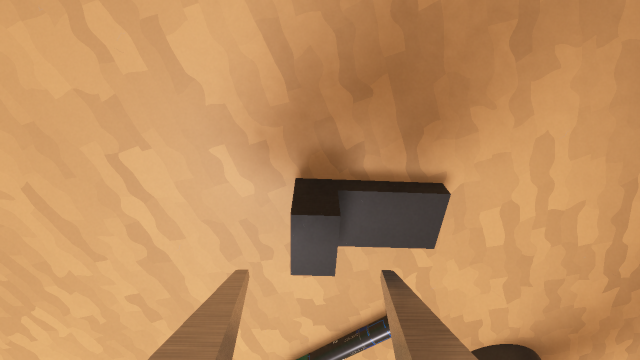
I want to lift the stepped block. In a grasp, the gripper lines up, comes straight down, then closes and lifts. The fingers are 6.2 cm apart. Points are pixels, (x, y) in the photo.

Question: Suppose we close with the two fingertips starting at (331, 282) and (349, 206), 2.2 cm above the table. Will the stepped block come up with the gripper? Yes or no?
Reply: No
